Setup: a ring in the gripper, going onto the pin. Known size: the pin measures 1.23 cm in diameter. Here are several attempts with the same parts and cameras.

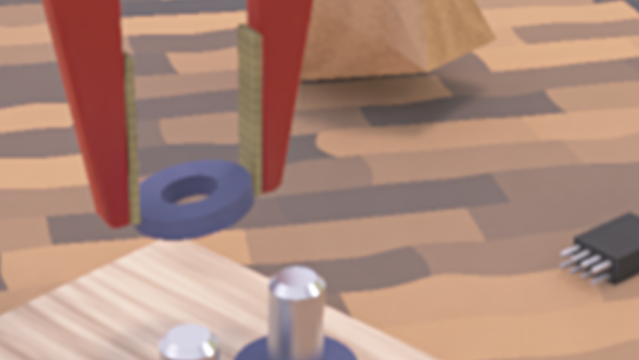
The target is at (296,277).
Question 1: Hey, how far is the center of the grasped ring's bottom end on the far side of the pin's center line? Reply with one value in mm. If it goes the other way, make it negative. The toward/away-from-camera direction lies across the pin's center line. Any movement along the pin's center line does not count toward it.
22.9
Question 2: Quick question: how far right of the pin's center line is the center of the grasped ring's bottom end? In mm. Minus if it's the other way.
-22.3
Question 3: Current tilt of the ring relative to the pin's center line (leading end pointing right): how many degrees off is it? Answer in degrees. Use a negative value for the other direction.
10
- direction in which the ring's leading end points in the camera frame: [0.16, 0.89, 0.42]

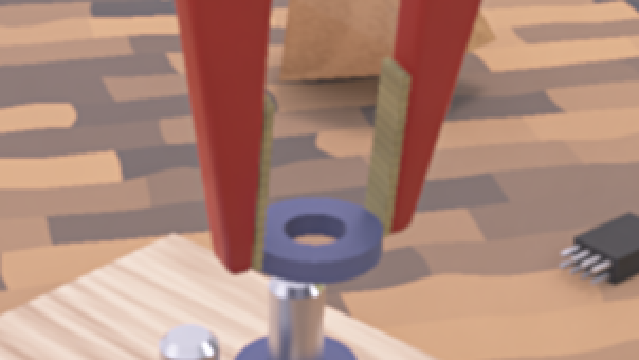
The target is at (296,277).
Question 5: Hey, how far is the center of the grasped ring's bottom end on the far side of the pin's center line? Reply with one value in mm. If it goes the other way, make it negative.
-7.5
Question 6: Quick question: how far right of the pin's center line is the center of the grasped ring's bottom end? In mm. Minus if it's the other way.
3.9
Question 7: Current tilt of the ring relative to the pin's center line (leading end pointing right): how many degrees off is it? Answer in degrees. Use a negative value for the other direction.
0
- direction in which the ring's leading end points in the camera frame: [-0.02, 0.91, 0.40]
